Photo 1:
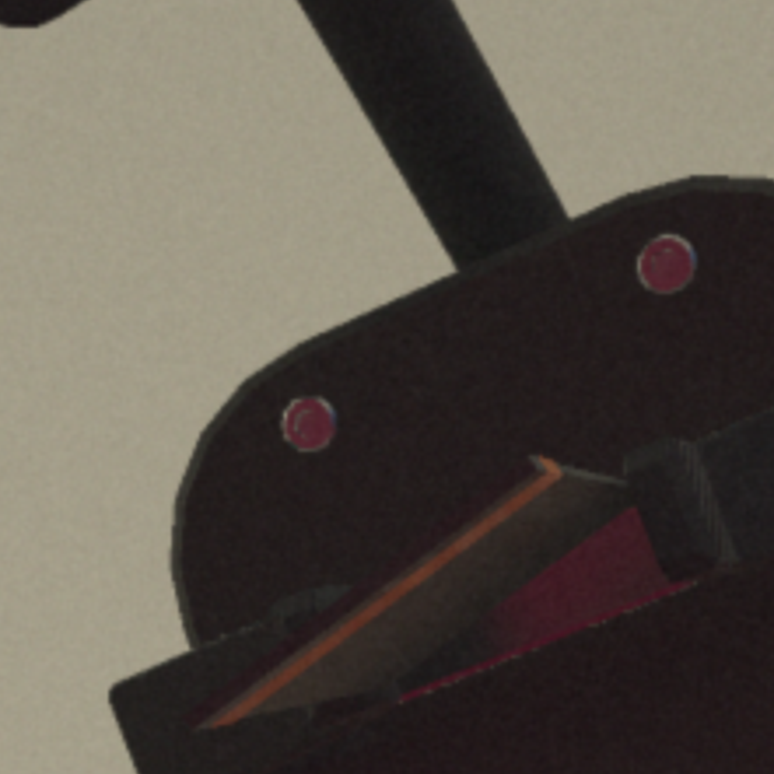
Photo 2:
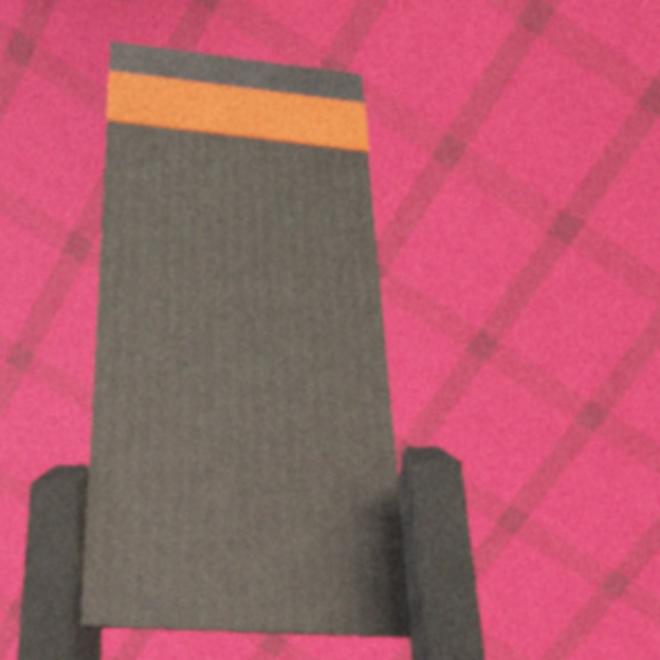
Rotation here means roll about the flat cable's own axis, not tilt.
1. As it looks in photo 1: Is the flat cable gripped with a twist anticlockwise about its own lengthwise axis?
yes

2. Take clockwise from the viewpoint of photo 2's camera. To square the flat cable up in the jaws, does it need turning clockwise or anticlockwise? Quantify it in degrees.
14° anticlockwise

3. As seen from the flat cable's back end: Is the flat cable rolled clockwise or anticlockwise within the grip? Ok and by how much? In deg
14° clockwise

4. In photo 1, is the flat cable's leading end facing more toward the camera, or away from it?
toward
